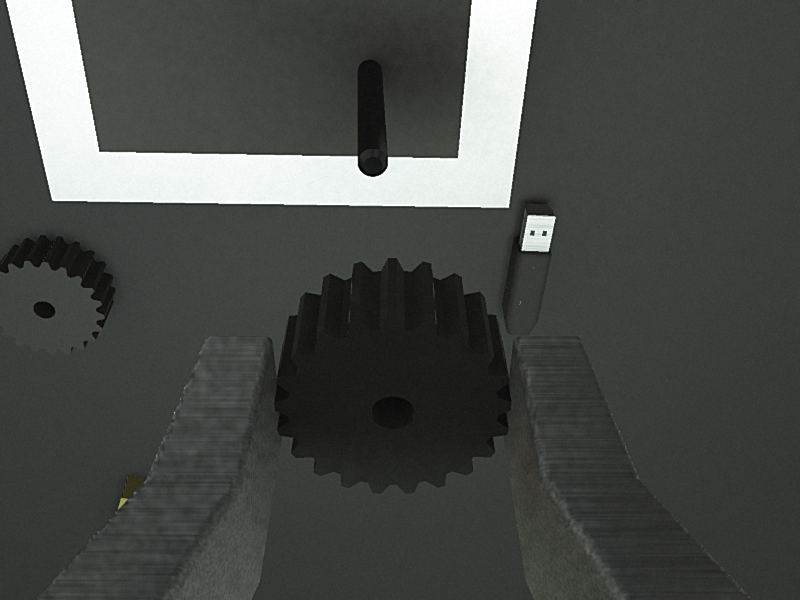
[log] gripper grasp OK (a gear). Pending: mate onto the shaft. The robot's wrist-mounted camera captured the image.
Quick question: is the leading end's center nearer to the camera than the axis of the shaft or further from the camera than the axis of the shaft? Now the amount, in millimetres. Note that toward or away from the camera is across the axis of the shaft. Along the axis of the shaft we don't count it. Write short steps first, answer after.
Leading end at (392, 350), shaft at (372, 165)
Gap along the axis ≈ 43.6 mm
Pushed straight on, it lands at (385, 212)
Its miss has a component of 47.6 px further from the camera
Scale that way ≈ 4.57 px/mm
Offset = 47.6 / 4.57 = 10.4 mm
Answer: further, 10.4 mm
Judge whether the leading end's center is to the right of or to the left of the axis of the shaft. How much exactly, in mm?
right, 2.1 mm
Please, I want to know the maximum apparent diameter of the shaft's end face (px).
19 px
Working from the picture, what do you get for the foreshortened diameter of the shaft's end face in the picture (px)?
17 px
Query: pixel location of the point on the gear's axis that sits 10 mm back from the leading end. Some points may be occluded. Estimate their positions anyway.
(392, 393)
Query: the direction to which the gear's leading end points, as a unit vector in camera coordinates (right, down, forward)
[0.00, -0.58, 0.81]
